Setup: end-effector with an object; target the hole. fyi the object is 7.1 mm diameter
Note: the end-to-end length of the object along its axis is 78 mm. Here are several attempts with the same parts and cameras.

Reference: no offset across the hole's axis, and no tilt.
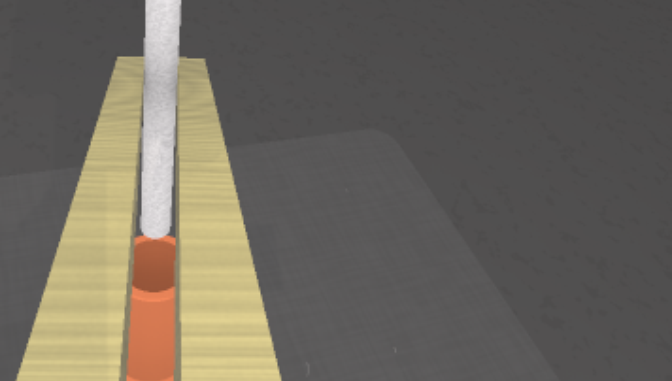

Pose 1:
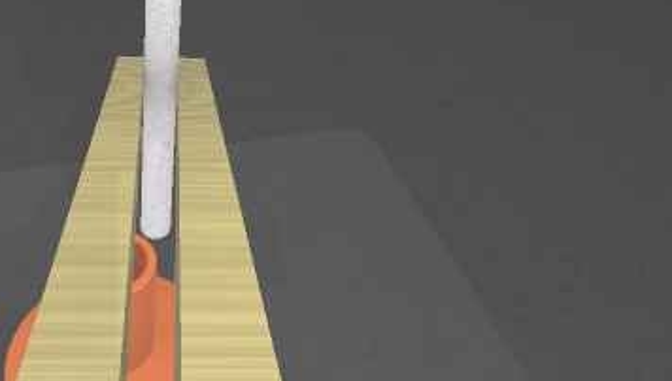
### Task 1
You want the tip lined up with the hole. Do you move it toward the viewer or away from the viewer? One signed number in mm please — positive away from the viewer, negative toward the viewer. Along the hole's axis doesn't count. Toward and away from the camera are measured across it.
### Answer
3.6
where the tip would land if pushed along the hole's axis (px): (154, 271)

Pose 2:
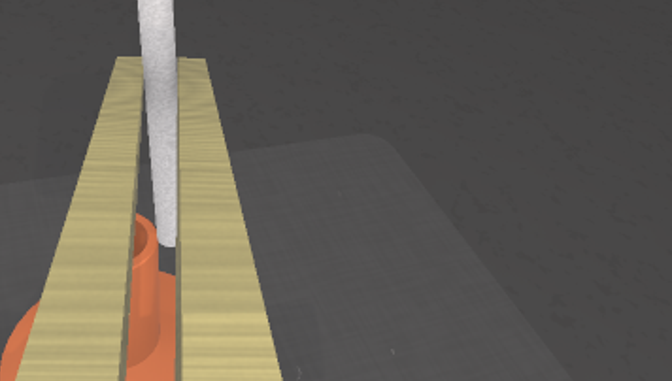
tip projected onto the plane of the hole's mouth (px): (172, 237)

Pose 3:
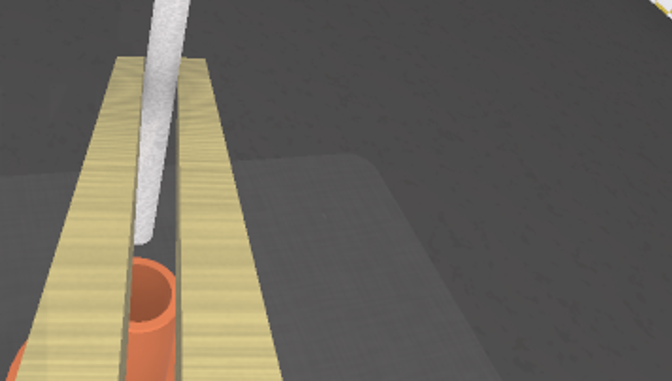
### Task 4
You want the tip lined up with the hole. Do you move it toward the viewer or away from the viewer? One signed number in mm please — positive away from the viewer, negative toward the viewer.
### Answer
-8.0
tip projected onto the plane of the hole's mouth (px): (133, 264)

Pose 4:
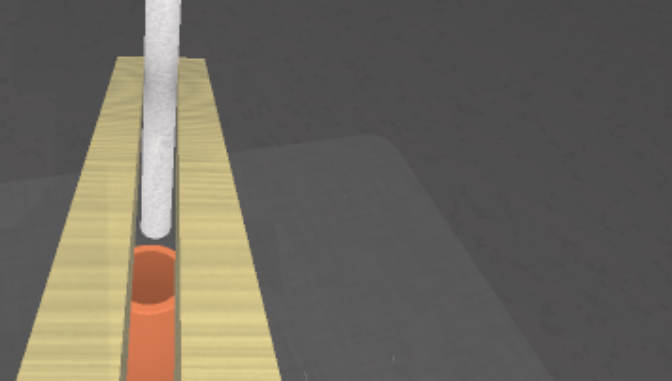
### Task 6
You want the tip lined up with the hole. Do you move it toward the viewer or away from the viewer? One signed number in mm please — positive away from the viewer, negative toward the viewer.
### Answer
-2.9
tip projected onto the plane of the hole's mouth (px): (154, 267)

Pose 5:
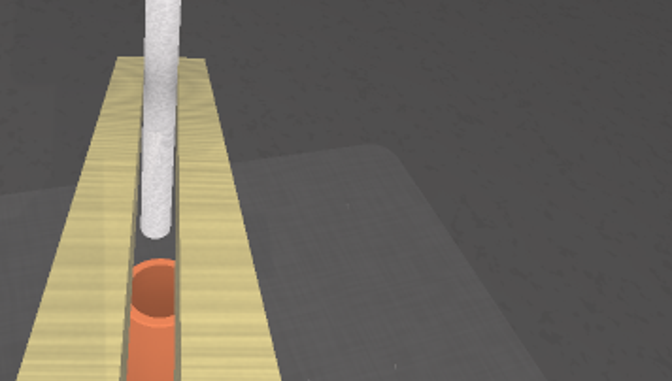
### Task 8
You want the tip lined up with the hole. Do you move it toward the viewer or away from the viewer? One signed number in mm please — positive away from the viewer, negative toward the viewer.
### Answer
-0.2
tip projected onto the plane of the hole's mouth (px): (153, 289)
